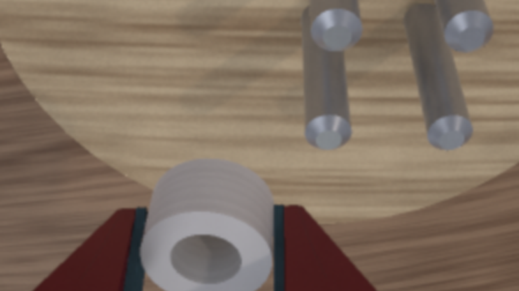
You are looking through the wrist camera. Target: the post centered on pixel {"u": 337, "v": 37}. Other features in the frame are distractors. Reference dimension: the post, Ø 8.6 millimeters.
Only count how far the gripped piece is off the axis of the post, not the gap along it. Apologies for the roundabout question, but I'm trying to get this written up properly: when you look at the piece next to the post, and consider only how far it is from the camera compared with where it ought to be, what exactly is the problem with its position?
It's too far from the camera

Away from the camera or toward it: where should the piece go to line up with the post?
Toward it

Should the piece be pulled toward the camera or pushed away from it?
pulled

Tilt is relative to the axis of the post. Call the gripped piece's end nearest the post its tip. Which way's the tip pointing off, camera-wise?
Away from the camera.

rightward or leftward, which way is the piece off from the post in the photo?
leftward
